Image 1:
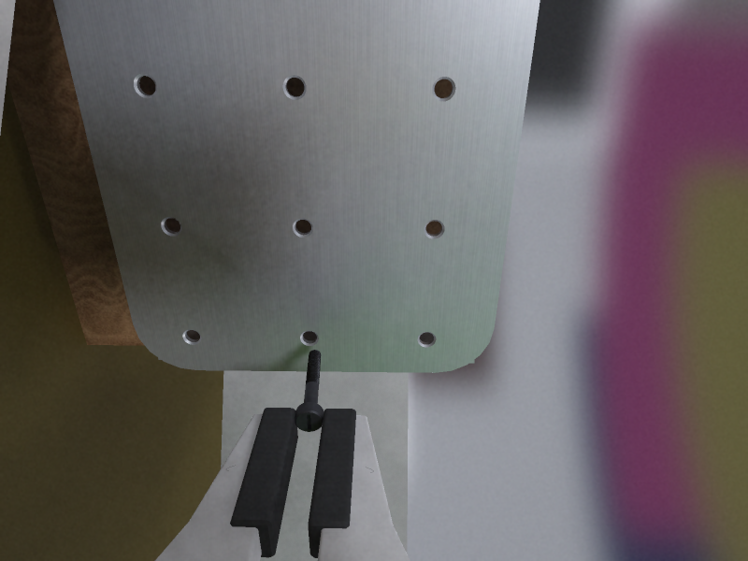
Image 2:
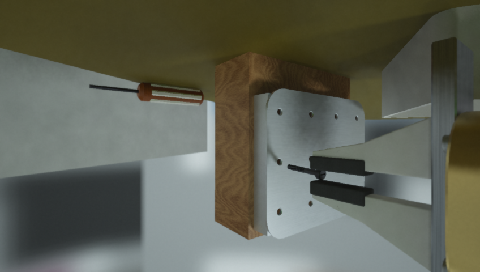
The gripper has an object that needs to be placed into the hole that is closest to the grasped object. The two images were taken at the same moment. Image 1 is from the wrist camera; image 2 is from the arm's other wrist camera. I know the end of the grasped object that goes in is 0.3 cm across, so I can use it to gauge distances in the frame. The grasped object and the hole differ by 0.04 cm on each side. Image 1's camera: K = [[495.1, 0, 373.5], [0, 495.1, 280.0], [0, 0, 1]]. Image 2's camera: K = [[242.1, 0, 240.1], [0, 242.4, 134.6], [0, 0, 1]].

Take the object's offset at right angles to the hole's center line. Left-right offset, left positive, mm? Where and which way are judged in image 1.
-2.1 mm
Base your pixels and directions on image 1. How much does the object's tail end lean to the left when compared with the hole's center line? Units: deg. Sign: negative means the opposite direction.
-3
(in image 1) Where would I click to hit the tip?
(314, 354)
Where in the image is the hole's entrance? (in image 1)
(309, 338)
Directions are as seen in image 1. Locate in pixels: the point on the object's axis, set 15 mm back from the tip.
(311, 396)
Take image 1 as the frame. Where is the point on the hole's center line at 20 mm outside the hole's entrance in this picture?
(298, 389)
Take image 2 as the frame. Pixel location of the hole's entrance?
(279, 161)
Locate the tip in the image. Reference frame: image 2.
(288, 166)
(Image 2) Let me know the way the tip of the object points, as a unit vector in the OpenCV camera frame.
[-0.59, -0.06, 0.81]
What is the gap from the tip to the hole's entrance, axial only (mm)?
7.0
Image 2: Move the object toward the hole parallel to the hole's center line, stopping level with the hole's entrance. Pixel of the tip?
(279, 165)
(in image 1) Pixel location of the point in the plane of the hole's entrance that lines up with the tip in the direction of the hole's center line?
(317, 338)
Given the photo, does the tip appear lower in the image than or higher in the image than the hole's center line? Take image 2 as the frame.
Lower
